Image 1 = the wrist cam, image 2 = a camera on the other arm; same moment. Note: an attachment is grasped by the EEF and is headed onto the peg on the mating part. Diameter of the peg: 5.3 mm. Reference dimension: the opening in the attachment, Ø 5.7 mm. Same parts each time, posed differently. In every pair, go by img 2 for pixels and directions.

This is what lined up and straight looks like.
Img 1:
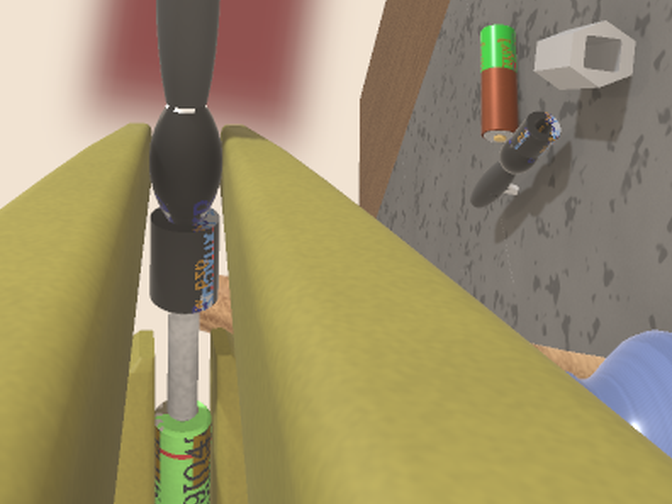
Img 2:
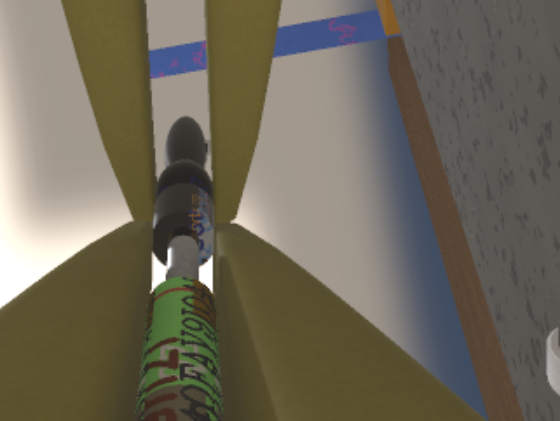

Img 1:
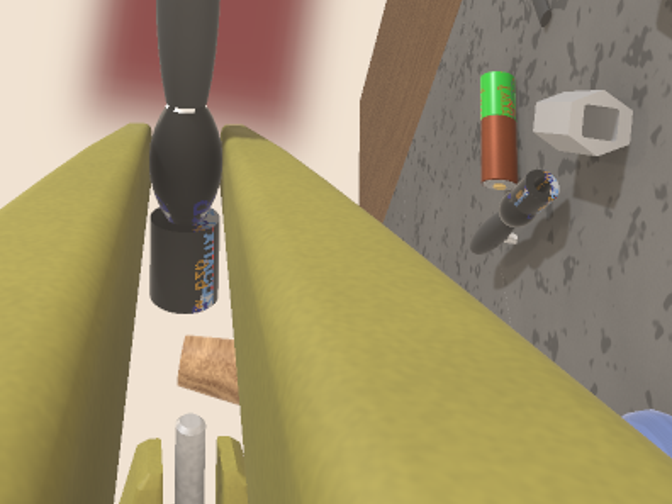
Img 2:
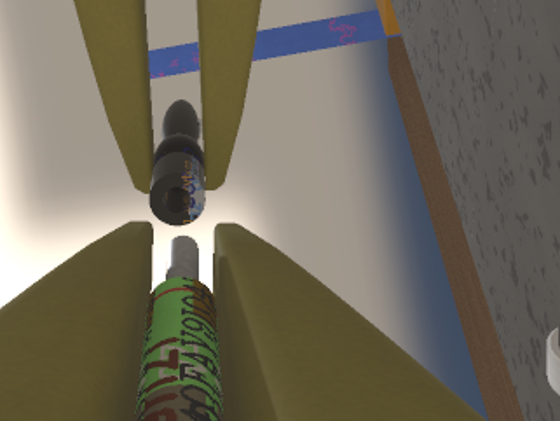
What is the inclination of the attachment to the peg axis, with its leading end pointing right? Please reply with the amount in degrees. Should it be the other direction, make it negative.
0
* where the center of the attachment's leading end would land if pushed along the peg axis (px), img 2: (174, 249)

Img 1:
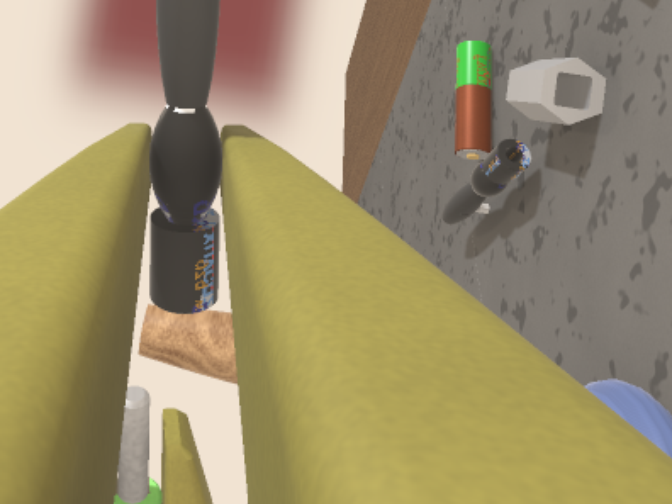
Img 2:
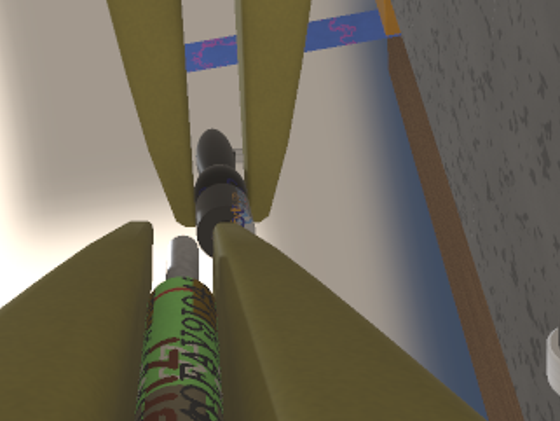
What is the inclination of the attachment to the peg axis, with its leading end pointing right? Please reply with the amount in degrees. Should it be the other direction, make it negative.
1
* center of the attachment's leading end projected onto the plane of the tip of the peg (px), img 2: (230, 270)
